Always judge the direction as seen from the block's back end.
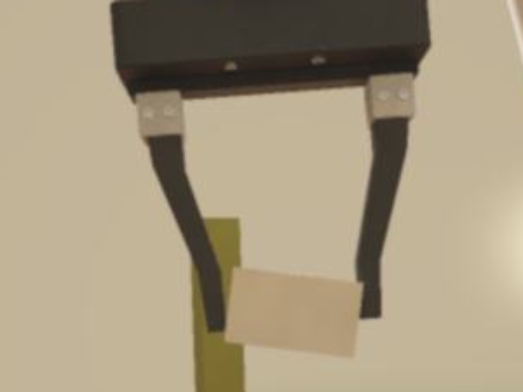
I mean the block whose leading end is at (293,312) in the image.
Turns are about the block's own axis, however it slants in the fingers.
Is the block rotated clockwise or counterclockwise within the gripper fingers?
Counterclockwise
